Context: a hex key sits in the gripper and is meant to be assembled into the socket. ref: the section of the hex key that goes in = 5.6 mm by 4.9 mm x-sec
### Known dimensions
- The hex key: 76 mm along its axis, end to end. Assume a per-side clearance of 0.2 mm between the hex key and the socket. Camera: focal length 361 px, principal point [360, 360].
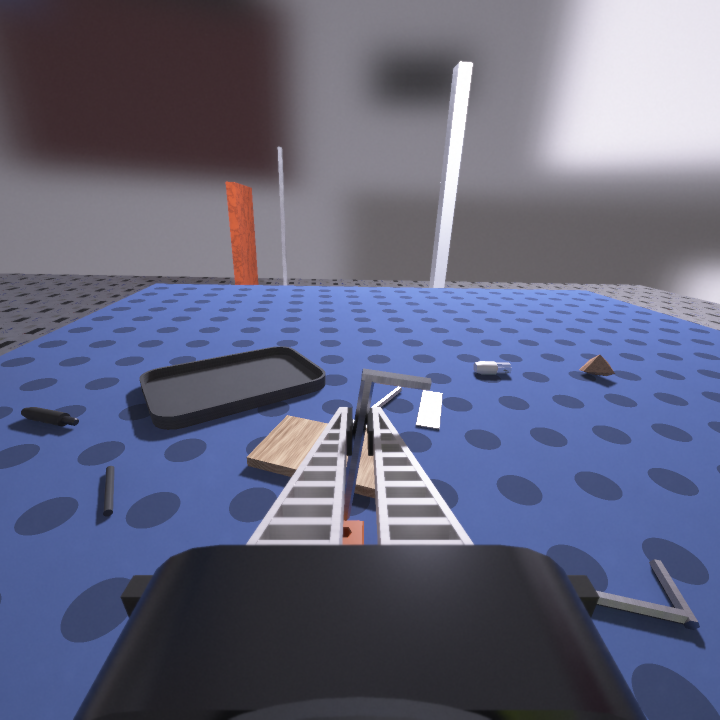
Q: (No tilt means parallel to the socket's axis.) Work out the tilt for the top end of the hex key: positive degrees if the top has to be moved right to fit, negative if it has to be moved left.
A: -7°
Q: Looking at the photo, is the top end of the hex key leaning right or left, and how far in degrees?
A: Right, 7°
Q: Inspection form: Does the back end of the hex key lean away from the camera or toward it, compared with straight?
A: The back end leans 4° away from the camera.
